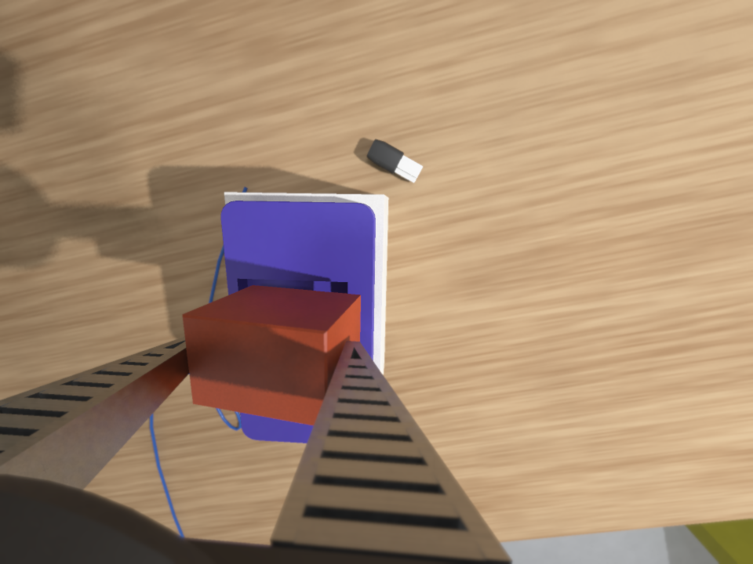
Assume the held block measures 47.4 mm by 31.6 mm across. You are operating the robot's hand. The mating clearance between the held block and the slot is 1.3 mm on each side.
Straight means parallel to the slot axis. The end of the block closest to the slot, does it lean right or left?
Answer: It leans right.

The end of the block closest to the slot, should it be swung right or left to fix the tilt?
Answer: It should be swung left.

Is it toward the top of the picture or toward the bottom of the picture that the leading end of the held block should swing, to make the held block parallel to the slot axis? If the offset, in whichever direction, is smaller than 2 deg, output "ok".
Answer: ok

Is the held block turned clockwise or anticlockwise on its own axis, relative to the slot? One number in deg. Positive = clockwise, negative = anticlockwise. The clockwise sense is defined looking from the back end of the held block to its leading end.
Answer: 0.7
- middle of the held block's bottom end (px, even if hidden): [306, 325]
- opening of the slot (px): [293, 316]
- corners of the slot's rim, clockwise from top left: [237, 278], [347, 282], [348, 353], [243, 348]
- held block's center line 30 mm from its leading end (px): [268, 358]
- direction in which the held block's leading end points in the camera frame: [0.21, -0.22, 0.95]
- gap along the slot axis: 10 mm
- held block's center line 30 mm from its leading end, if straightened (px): [281, 360]
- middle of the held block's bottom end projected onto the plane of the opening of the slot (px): [312, 316]
